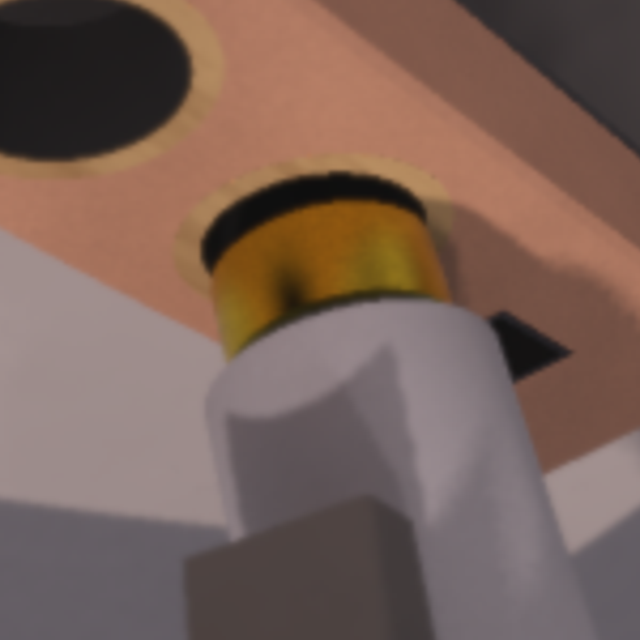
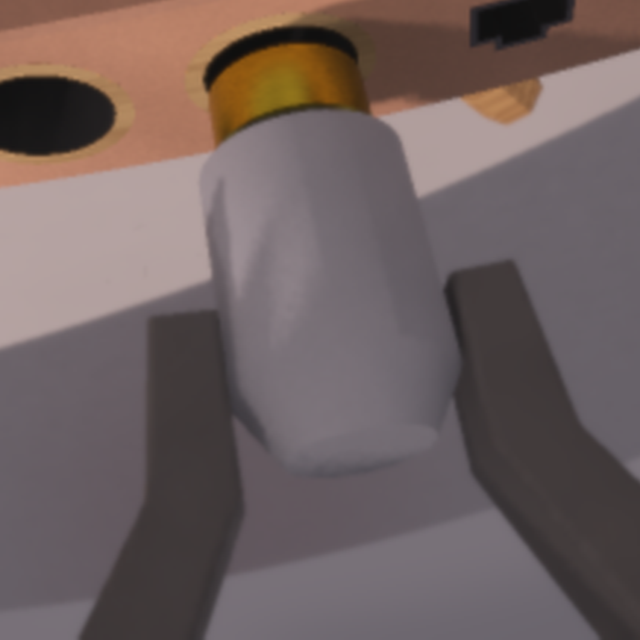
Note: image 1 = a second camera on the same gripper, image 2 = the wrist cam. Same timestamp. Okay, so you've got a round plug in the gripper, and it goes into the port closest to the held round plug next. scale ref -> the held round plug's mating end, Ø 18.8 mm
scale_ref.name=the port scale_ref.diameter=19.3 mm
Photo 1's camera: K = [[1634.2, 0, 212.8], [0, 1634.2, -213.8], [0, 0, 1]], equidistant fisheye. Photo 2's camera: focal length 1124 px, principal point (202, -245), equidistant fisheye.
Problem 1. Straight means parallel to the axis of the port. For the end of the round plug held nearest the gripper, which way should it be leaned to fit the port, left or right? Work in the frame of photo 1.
left
